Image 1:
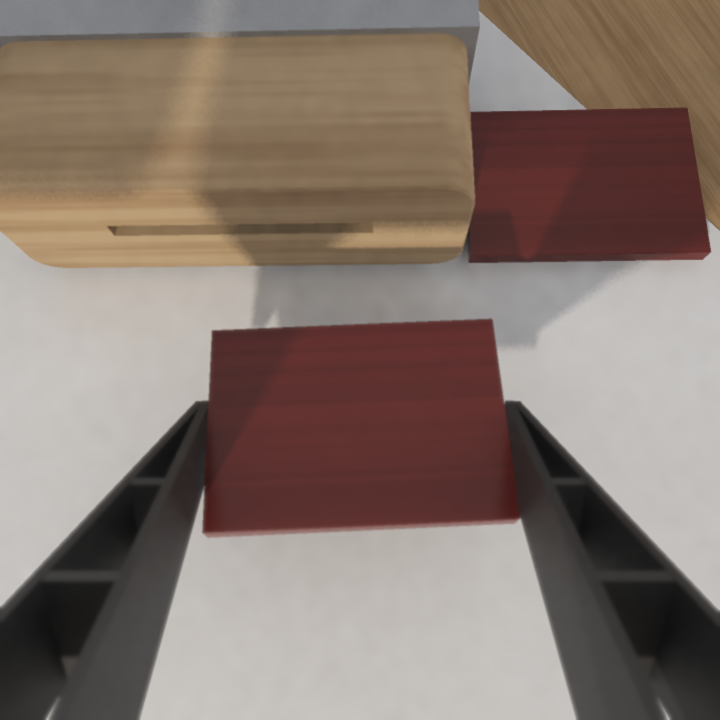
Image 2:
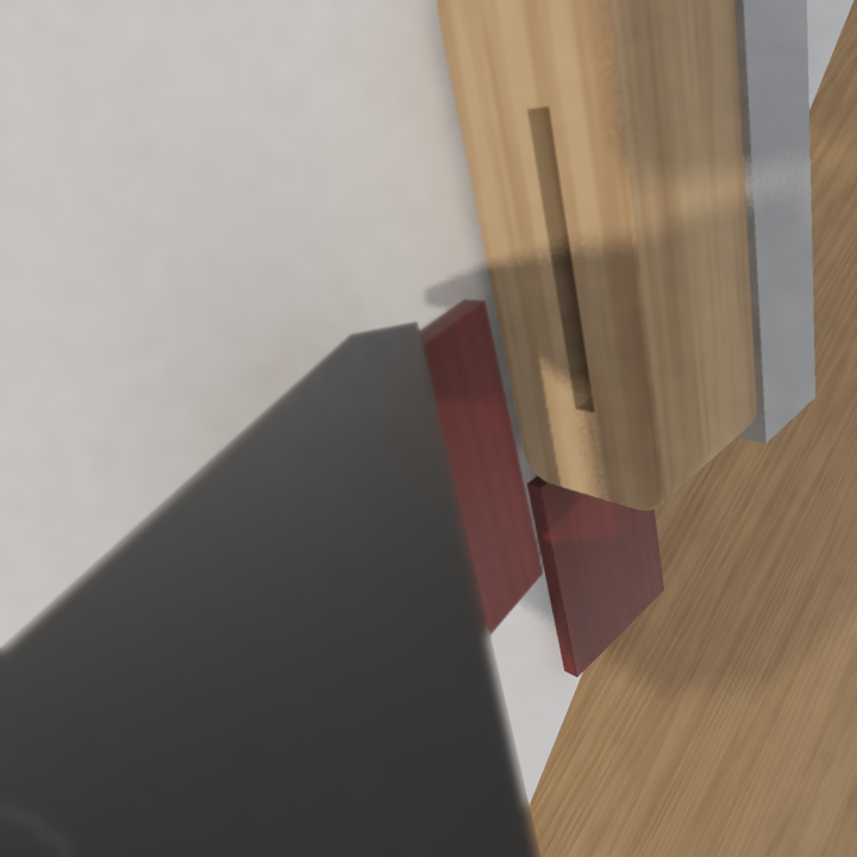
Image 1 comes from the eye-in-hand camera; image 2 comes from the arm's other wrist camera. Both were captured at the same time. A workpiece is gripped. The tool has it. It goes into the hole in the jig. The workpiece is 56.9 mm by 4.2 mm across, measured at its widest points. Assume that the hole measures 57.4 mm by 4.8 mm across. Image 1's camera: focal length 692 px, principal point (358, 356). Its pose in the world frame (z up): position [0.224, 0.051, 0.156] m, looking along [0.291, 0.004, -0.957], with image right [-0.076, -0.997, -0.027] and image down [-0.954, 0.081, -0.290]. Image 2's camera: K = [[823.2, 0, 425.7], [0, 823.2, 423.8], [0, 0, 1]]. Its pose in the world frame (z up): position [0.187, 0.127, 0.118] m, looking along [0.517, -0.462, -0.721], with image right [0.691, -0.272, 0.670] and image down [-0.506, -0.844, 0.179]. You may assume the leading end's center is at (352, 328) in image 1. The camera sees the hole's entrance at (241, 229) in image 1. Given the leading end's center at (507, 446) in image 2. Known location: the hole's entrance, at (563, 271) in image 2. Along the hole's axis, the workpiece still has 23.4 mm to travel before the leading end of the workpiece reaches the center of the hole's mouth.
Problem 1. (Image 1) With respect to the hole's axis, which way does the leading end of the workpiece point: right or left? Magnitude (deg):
2 deg left
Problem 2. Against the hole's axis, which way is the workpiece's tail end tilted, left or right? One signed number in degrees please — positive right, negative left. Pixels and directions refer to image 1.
2
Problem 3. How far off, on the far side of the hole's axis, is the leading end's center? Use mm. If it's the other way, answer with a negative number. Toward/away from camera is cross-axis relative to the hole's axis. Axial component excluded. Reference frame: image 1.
-4.1
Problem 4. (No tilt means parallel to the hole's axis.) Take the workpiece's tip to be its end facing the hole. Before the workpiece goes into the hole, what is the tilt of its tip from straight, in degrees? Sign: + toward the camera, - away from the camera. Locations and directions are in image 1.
-8°
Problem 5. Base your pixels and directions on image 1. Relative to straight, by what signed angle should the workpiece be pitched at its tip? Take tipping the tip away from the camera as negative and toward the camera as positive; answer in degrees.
+8°
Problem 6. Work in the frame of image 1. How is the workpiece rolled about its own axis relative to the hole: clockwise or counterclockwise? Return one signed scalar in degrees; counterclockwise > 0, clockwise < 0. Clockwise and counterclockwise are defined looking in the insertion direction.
-2
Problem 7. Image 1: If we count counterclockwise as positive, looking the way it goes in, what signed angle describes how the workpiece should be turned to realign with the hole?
2°
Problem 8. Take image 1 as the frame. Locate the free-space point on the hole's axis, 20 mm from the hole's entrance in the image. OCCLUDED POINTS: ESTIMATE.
(236, 315)
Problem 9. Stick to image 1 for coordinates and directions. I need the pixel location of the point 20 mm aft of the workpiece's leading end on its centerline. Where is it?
(356, 421)
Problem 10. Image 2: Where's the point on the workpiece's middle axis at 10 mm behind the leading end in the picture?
(475, 477)
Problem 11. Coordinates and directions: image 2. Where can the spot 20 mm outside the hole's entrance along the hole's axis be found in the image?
(490, 311)
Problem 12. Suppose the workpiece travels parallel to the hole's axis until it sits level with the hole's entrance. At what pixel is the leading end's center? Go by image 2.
(586, 391)
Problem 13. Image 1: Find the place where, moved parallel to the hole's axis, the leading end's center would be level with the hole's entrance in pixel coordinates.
(352, 225)
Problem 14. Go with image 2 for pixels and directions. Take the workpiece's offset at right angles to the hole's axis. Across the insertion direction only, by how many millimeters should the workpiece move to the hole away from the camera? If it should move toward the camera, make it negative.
-11.4 mm
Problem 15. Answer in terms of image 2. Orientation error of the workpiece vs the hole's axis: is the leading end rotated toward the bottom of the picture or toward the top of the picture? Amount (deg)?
6 deg up
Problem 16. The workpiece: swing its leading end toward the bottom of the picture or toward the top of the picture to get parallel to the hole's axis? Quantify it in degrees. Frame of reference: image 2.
6 deg down
